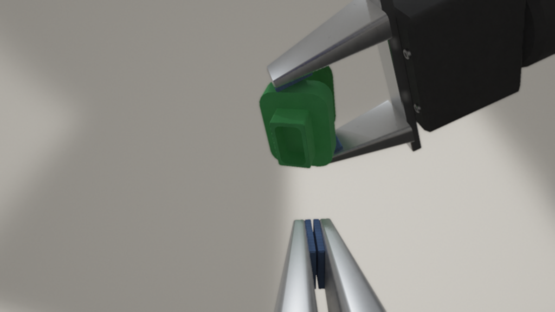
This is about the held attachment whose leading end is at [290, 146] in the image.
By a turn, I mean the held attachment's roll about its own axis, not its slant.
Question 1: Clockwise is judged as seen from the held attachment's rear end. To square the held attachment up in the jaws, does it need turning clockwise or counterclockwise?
Clockwise
